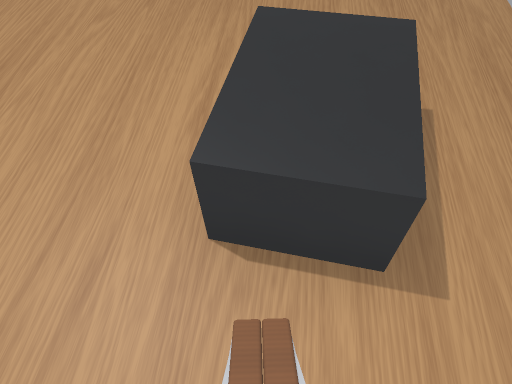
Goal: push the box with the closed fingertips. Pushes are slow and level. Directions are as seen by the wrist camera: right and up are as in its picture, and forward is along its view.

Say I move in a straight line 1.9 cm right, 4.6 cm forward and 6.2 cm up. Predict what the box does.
It slides along with almost no turn.

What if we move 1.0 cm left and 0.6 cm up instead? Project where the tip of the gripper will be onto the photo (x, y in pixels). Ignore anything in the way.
(227, 321)

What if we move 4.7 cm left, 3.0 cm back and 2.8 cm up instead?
(42, 263)

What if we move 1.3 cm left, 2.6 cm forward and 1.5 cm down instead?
(223, 354)

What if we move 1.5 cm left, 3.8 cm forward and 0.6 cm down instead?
(221, 319)

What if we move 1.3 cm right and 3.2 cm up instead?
(306, 229)
